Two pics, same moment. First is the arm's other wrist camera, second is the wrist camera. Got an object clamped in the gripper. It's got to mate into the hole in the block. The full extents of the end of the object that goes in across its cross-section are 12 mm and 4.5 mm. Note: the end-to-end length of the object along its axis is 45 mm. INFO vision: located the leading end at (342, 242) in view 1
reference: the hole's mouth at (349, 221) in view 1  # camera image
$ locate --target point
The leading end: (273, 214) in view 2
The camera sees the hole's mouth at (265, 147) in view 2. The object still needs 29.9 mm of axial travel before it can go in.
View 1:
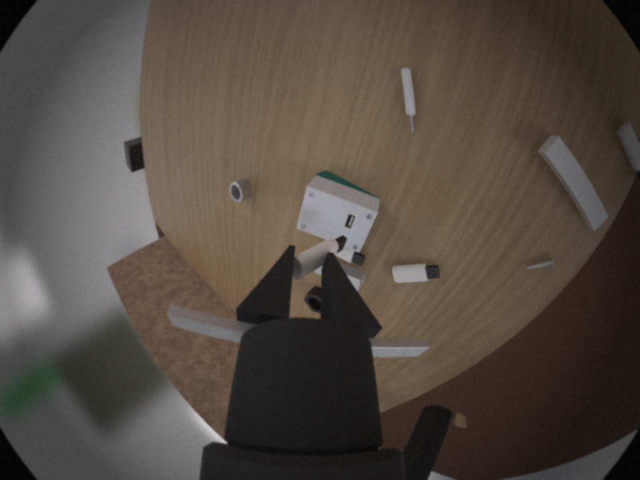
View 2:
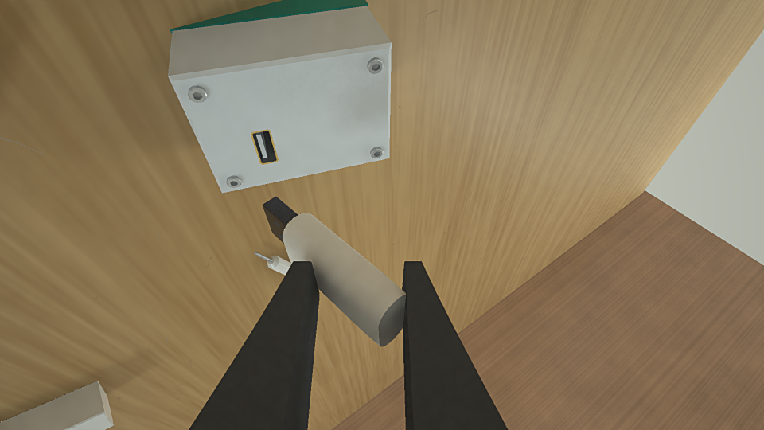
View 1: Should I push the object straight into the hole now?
Not yet. Swing the object's back end 29 degrees right, pivoting on its leading end. Shift the object 0.6 mm left and 0.5 mm toward the camera. Then slide it straight in.
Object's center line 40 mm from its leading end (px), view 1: (301, 265)
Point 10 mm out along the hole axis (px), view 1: (347, 227)
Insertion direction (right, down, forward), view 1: [0.28, -0.56, 0.78]
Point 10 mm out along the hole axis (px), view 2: (268, 168)
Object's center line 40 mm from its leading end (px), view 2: (377, 306)
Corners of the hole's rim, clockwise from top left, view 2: (251, 133), (268, 130), (277, 160), (261, 163)
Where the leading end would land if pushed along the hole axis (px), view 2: (262, 146)
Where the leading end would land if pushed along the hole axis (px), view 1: (350, 222)
